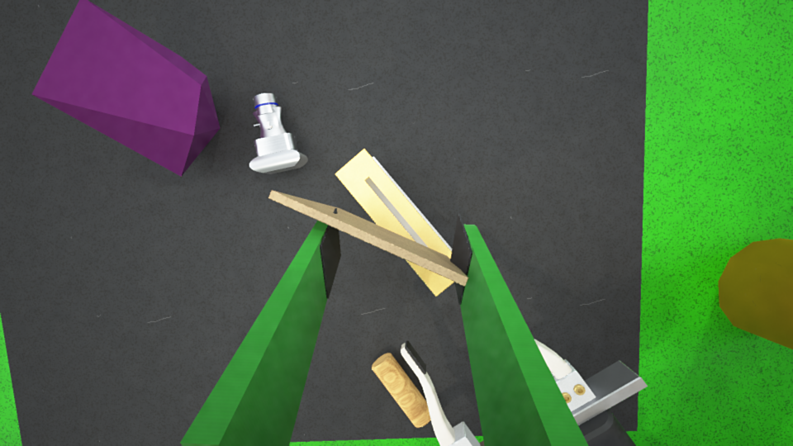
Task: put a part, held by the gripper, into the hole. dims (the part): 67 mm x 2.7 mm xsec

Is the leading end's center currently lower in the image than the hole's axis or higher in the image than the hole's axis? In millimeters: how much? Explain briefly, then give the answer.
Leading end at (391, 233), hole at (404, 223)
Gap along the axis ≈ 0.8 mm
Pushed straight in, it lands at (391, 233)
Its miss has a component of 10.5 px down in the image
Scale that way ≈ 1.76 px/mm
Offset = 10.5 / 1.76 = 6.0 mm
=> lower, 6.0 mm

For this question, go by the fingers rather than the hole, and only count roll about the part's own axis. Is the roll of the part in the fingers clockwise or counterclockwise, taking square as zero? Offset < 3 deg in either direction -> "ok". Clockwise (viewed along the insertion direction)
clockwise

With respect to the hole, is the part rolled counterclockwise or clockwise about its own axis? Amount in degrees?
counterclockwise, 26 deg

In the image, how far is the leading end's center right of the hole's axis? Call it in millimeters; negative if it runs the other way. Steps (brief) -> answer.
Leading end at (391, 233), hole at (404, 223)
Gap along the axis ≈ 0.8 mm
Pushed straight in, it lands at (391, 233)
Its miss has a component of 12.4 px left
Scale that way ≈ 1.75 px/mm
Offset = 12.4 / 1.75 = 7.1 mm
=> -7.1
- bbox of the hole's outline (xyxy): [364, 176, 445, 272]
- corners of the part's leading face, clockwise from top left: (340, 208), (447, 255), (445, 260), (338, 212)
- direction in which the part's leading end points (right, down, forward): [0.11, 0.02, 0.99]
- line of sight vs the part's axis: 6 deg
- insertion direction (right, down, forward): [0.11, 0.02, 0.99]
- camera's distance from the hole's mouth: 16.5 cm
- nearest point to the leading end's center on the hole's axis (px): (404, 223)
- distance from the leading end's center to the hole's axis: 9.3 mm
